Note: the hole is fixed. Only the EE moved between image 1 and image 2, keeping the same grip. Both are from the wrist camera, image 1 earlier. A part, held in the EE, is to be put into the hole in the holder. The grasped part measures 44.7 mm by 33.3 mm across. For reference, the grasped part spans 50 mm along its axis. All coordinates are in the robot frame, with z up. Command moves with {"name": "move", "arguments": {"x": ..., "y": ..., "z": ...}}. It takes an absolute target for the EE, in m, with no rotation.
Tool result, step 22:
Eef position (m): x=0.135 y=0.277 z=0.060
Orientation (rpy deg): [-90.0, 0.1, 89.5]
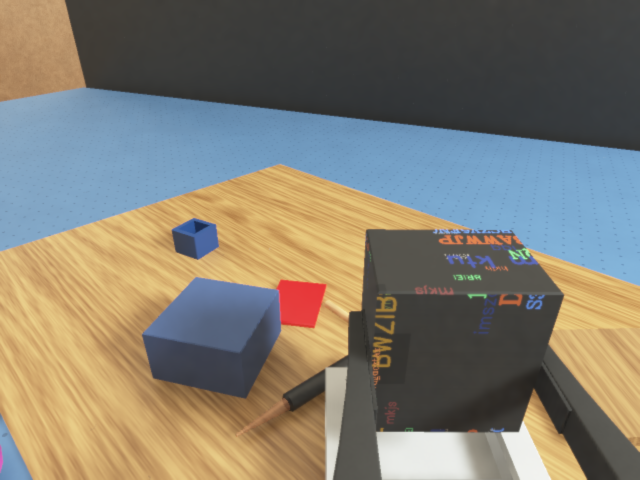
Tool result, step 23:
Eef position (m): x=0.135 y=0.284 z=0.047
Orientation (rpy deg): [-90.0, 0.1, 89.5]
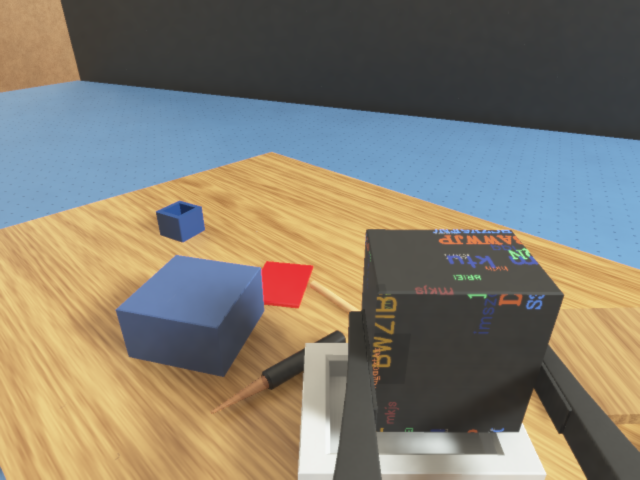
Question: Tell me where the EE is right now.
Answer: x=0.135 y=0.284 z=0.047

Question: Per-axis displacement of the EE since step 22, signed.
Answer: x=0.000 y=0.007 z=-0.013
